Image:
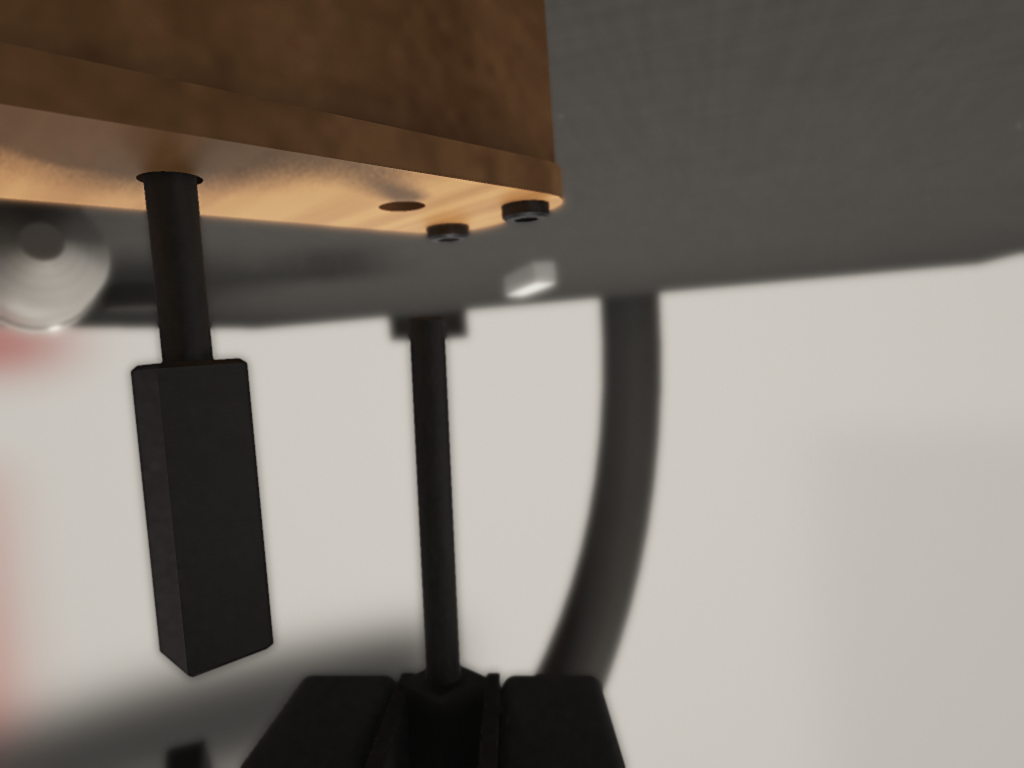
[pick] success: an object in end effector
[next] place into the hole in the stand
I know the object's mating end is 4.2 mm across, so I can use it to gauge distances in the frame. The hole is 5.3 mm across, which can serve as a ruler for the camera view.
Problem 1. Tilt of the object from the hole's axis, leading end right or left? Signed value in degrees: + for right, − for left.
2

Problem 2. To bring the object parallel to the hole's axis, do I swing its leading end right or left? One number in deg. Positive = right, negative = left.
-2

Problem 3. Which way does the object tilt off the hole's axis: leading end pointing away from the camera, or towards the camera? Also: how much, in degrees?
0°

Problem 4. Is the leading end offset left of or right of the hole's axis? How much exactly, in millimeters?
2 mm right

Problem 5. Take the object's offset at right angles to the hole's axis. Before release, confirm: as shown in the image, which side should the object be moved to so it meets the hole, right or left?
Left

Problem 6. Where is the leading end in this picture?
[426, 317]

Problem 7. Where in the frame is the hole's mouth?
[402, 206]

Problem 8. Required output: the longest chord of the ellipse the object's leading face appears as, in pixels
37

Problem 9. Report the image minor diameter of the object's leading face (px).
2

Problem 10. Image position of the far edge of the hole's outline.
[402, 211]

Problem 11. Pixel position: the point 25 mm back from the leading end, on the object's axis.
[436, 530]

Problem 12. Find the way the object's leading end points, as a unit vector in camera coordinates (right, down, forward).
[-0.04, -1.00, -0.06]

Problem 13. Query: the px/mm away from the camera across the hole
1.9

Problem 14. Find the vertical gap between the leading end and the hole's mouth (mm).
13

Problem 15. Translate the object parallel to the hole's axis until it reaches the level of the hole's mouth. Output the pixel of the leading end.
[417, 205]

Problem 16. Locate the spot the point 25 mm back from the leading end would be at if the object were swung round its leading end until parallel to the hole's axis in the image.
[443, 530]

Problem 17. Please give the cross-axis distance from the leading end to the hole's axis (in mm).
2
